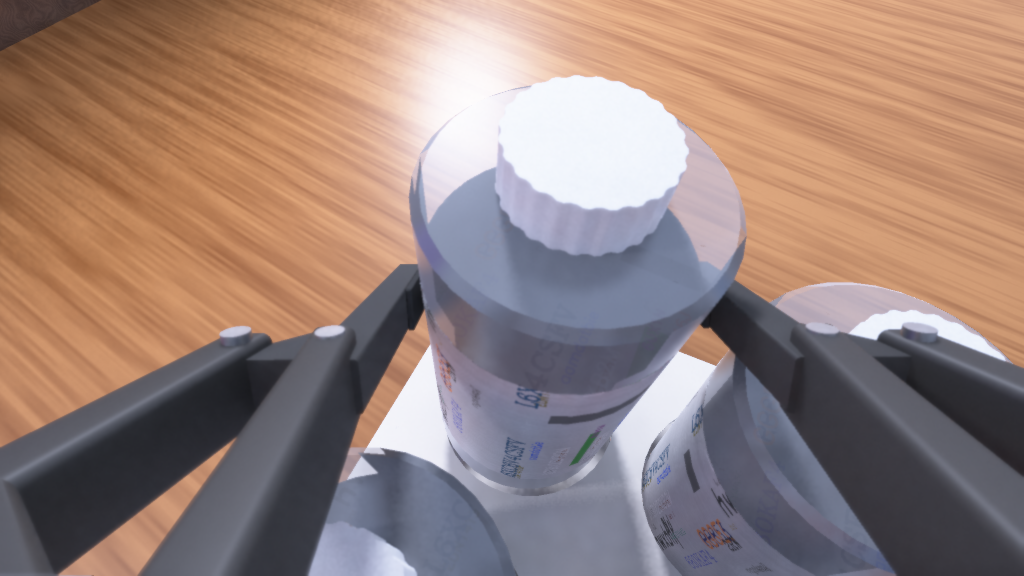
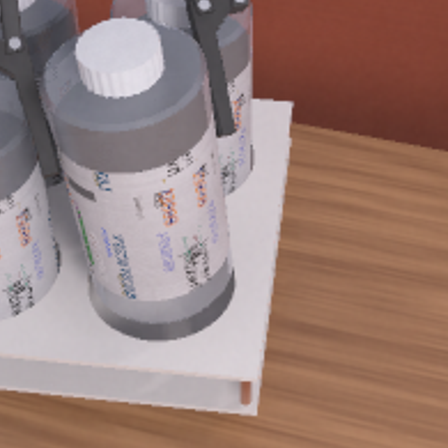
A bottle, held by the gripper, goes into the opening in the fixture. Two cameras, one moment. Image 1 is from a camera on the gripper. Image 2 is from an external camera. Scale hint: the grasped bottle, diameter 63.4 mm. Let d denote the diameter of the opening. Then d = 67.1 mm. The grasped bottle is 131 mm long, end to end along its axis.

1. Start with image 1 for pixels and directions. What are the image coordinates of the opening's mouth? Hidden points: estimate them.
[528, 405]
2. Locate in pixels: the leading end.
[525, 402]
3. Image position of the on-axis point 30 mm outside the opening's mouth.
[529, 375]
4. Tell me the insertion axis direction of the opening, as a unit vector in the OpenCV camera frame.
[0.02, 0.54, 0.84]
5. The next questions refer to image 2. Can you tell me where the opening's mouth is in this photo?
[161, 281]
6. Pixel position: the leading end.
[163, 269]
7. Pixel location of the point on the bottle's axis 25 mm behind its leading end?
[155, 233]
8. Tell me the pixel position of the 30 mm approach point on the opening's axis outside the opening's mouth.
[158, 237]
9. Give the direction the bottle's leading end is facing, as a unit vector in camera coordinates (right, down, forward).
[0.09, 0.68, 0.73]
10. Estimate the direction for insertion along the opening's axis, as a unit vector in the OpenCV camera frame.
[0.01, 0.69, 0.73]
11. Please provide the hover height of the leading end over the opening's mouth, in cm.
0.68
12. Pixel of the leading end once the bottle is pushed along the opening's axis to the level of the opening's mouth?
[163, 278]
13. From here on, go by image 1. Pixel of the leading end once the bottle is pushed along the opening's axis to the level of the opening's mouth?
[525, 408]
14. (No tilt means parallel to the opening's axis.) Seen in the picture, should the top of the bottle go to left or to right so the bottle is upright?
left
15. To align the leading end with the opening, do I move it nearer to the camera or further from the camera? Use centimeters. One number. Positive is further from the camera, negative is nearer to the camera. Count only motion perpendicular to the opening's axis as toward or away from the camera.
+0.11
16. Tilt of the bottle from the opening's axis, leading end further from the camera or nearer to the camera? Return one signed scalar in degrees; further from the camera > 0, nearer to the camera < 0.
+1
